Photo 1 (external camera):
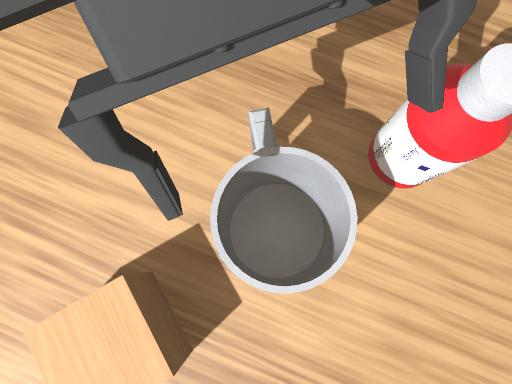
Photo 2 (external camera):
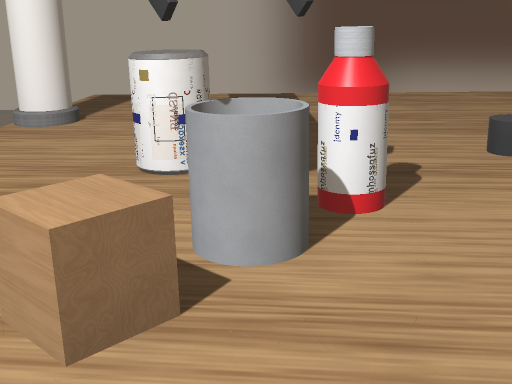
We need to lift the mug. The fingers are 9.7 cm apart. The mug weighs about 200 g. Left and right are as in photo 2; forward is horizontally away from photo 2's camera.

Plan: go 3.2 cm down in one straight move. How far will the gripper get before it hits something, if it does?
All the way
